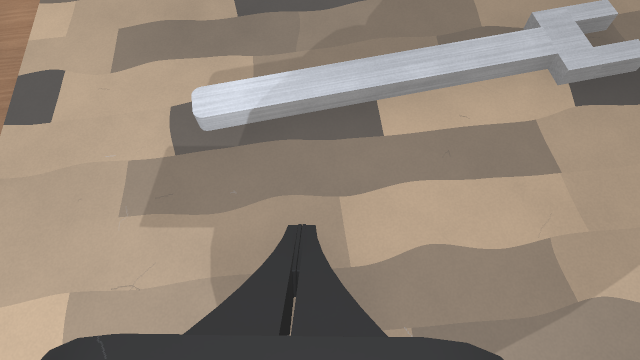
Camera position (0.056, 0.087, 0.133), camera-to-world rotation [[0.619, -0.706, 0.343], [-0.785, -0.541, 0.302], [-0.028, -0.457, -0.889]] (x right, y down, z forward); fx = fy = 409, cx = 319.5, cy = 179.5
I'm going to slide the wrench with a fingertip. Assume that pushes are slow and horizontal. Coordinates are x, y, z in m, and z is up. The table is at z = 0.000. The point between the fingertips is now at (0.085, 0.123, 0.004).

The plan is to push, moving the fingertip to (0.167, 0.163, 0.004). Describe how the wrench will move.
It slides, and turns clockwise by about 20° (seen from above).

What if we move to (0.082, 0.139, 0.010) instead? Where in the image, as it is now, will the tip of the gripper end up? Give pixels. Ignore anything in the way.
(255, 207)
